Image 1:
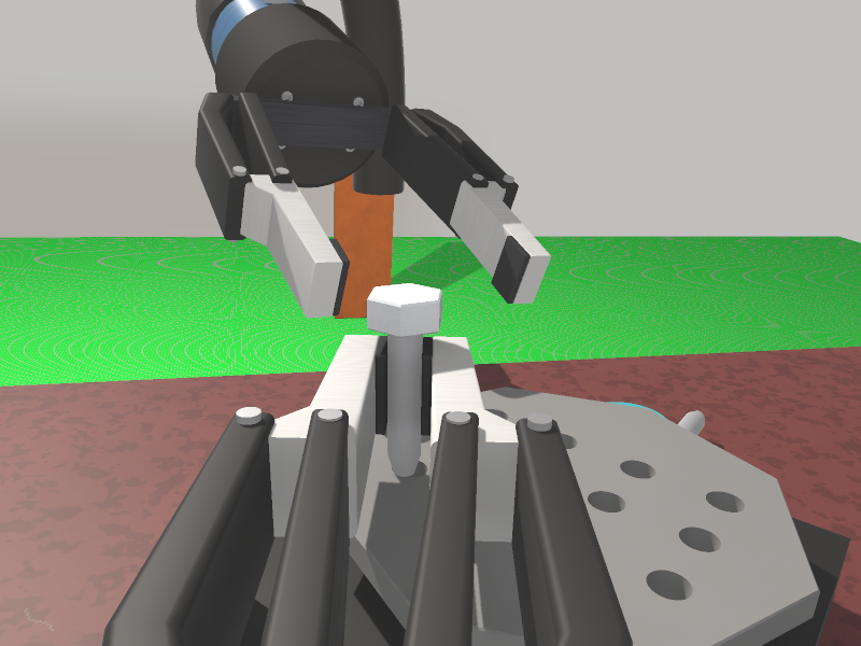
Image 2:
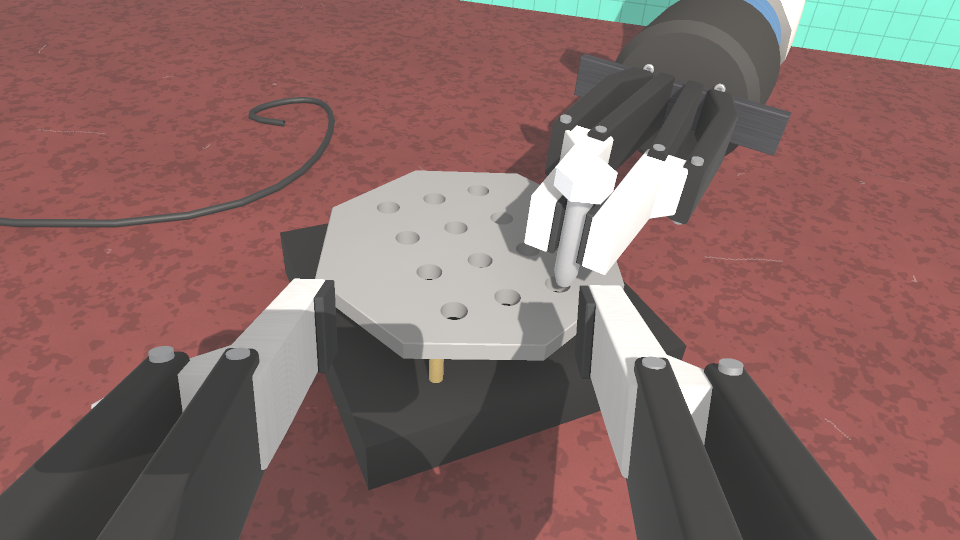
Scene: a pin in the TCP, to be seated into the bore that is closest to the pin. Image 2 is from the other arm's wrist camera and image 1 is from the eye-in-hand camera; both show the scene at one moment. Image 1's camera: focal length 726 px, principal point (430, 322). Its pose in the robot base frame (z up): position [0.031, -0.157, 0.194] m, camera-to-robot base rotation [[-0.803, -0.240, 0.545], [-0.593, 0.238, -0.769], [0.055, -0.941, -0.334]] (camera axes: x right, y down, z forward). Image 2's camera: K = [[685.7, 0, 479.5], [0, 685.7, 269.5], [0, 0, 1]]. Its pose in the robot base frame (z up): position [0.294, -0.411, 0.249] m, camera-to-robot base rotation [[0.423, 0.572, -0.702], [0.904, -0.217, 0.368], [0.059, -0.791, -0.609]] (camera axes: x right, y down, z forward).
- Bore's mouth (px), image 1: (409, 468)
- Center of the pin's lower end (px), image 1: (404, 471)
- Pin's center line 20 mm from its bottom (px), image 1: (404, 401)
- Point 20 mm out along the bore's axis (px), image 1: (413, 400)
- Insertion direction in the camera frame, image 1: [-0.05, 0.94, 0.33]
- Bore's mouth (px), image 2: (557, 284)
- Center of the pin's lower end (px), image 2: (563, 282)
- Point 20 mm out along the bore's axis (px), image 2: (565, 240)
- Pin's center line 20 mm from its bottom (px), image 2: (572, 239)
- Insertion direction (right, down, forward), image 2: [-0.06, 0.79, 0.61]
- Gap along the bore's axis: 0.3 mm
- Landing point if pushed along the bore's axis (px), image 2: (563, 282)
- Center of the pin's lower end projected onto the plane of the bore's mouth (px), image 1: (404, 472)
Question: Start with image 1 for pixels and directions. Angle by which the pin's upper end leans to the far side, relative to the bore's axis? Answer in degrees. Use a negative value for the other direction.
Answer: 1
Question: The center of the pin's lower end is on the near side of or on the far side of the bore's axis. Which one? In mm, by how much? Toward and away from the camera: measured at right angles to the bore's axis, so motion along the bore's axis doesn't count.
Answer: Near side, 2.0 mm
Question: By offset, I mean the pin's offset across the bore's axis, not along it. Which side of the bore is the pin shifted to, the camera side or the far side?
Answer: The camera side, 2.0 mm.
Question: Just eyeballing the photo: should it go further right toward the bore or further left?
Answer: It should go further right.
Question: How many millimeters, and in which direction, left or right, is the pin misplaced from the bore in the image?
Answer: 1.5 mm, left
